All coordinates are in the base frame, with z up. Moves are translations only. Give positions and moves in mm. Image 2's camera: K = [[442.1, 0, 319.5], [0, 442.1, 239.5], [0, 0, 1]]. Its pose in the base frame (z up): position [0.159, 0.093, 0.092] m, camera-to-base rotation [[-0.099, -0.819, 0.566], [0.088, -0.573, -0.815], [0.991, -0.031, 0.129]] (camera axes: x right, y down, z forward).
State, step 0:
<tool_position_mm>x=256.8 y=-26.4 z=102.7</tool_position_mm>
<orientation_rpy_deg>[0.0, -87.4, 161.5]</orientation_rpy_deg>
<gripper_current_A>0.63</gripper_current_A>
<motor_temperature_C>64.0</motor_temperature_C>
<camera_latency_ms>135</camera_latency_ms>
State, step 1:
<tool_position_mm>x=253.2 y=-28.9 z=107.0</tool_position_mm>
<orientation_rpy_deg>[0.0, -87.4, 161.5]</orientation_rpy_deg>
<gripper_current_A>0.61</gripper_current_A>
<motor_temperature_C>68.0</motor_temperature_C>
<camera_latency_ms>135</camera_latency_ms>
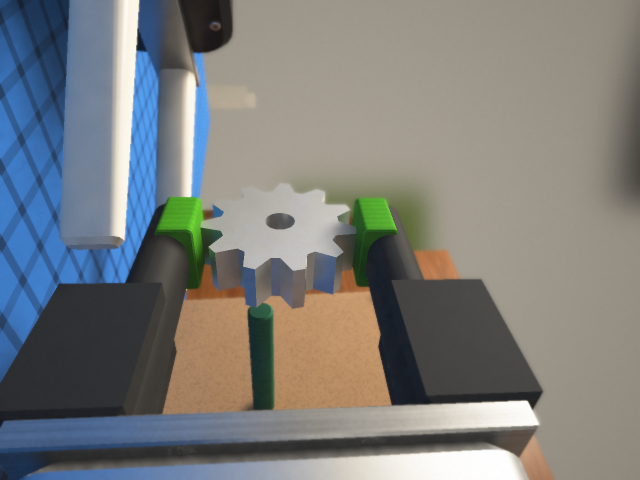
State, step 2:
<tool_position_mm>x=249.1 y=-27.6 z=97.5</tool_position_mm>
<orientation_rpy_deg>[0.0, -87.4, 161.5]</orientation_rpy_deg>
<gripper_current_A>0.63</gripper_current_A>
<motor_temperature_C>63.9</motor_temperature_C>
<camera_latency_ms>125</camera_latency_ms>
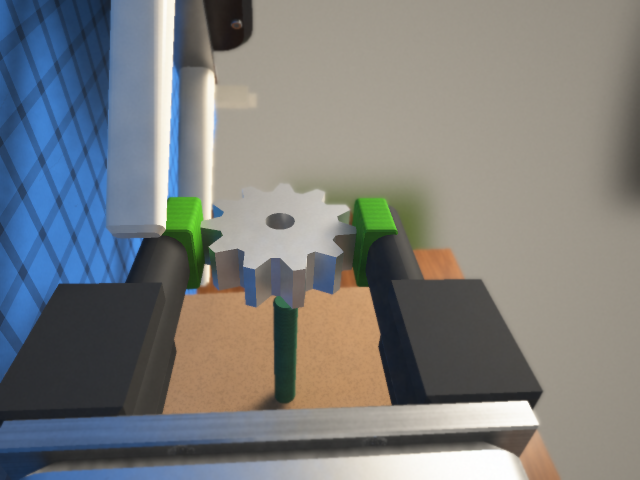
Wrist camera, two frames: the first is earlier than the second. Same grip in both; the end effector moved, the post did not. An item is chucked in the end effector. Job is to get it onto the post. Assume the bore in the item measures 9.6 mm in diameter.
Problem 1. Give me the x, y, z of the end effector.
x=249.1 y=-27.6 z=97.5
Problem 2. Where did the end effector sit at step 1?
x=253.2 y=-28.9 z=107.0
